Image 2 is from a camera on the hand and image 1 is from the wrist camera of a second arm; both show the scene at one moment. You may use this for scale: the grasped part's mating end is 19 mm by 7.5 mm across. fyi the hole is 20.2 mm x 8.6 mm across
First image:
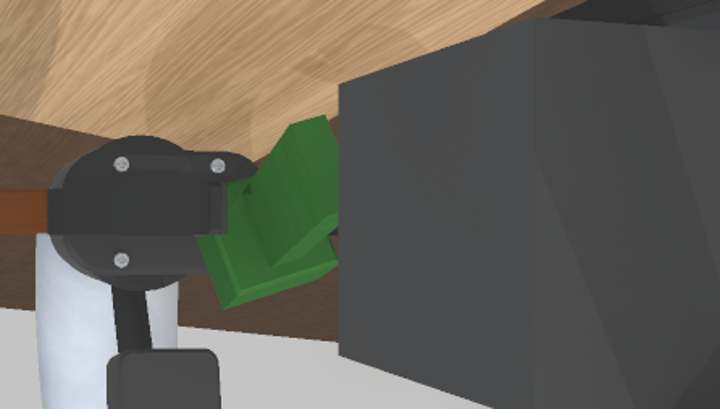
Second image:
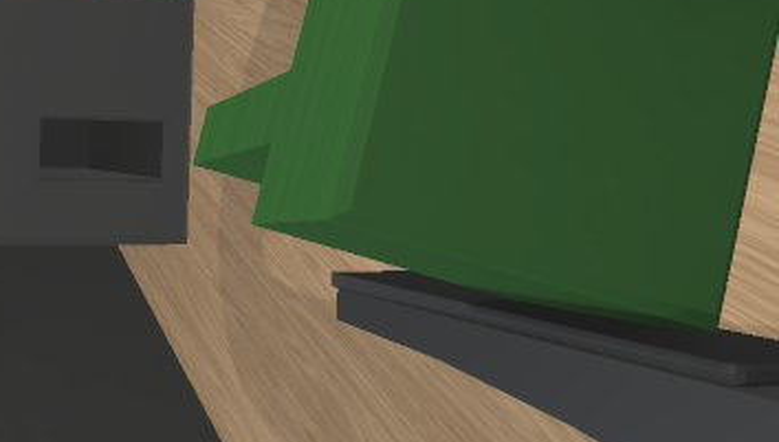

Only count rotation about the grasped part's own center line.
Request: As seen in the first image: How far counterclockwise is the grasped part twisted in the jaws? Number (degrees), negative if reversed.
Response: 14.6
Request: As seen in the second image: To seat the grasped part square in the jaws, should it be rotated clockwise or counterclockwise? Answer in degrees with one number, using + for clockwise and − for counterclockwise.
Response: -14.6
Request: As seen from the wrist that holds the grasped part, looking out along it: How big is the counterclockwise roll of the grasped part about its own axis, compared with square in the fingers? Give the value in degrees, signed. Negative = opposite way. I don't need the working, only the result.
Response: -14.6
